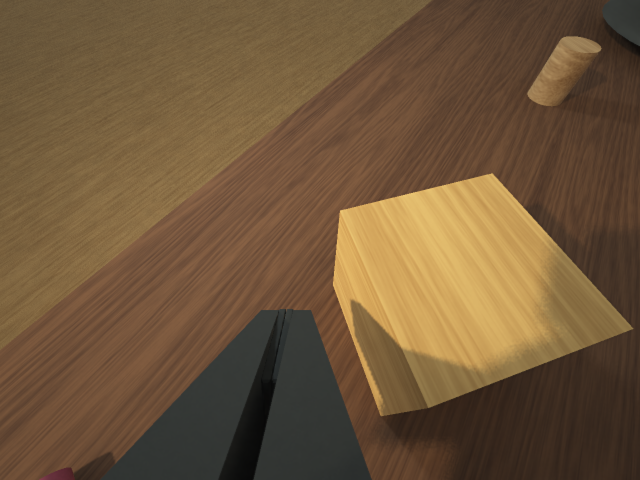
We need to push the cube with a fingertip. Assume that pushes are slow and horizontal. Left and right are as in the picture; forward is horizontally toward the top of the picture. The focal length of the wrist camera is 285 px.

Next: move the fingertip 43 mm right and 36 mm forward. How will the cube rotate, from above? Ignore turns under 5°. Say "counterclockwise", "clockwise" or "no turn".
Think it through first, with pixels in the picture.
The push goes from [287, 332] to [404, 236].
In the picture, it goes mostly right.
The center of mass is at [434, 299]. Projected to the push's height, it's at [450, 281].
The push's line passes above the center of mass.
Pushing right, above the center of mass, turns it clockwise.
Answer: clockwise

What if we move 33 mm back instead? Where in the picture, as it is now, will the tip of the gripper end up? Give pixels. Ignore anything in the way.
[279, 467]

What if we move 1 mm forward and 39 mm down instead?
[296, 354]

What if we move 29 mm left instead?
[194, 332]
